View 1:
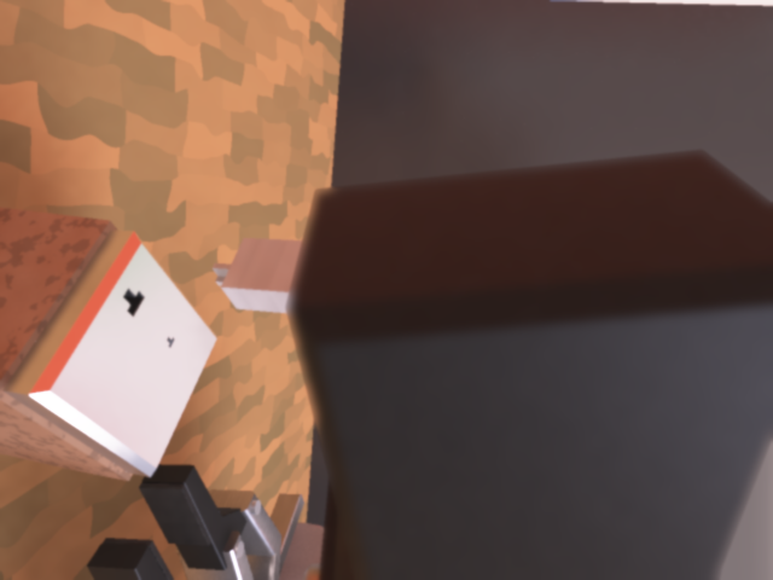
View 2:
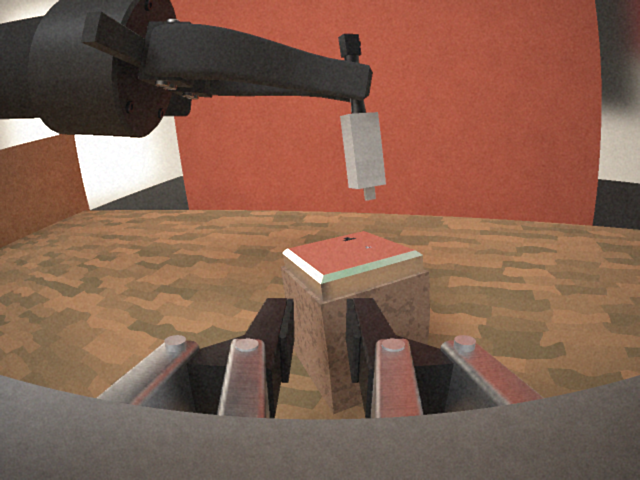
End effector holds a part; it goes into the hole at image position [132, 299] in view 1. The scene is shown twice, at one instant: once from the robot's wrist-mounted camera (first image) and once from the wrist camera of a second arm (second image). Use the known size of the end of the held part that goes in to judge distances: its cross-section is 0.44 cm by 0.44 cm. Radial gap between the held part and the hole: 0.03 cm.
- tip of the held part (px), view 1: (217, 271)
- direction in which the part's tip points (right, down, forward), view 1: [-0.95, -0.07, 0.29]
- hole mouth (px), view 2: (348, 238)
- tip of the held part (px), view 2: (368, 199)
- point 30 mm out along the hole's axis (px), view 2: (339, 168)
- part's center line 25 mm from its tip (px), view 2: (362, 140)
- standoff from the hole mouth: 0.015 m
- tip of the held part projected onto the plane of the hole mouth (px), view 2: (372, 234)
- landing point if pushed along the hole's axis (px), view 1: (159, 267)
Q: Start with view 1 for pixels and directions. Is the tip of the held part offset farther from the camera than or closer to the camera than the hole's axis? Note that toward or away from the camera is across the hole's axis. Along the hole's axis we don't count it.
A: farther
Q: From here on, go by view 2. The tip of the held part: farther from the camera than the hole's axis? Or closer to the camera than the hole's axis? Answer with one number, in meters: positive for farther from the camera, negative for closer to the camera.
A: 0.003
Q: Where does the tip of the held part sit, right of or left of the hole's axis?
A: right
